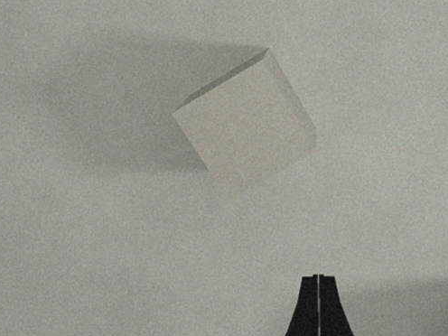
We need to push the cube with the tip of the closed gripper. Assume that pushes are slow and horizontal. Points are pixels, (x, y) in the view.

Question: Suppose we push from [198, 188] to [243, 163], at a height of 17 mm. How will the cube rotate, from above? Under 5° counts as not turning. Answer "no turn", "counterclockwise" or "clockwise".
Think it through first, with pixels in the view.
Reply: In the view, it goes mostly right.
The center of mass is at [249, 121].
The push's line passes below the center of mass.
Pushing right, below the center of mass, turns it counterclockwise.
Answer: counterclockwise
